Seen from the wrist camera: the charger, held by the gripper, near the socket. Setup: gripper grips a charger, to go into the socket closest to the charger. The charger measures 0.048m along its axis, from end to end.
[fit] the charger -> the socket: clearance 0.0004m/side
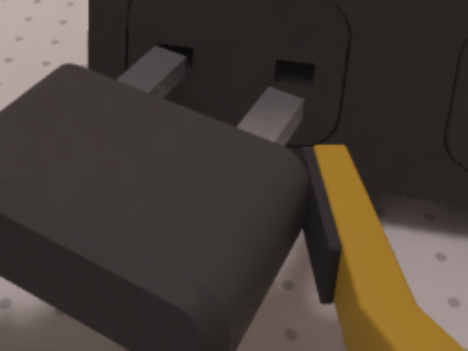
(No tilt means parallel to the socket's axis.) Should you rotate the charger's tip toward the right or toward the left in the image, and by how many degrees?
Toward the left, 20°
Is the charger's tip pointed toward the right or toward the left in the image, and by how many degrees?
Toward the right, 20°
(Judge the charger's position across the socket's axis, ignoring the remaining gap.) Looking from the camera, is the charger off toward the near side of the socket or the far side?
Near side
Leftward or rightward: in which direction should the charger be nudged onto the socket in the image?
Rightward
